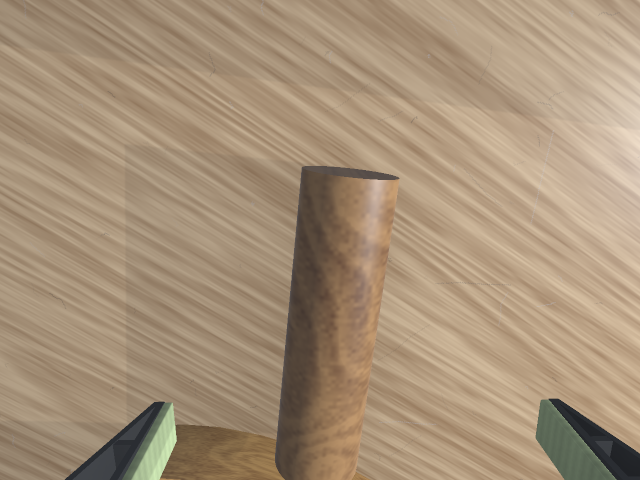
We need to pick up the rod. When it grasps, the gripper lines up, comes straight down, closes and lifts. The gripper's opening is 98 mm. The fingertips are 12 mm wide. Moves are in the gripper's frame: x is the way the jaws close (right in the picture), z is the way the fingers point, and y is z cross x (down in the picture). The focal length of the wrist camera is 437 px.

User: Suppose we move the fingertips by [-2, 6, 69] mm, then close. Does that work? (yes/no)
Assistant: yes

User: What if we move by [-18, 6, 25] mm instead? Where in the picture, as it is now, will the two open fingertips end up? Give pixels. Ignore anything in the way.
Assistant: [146, 387] and [443, 384]
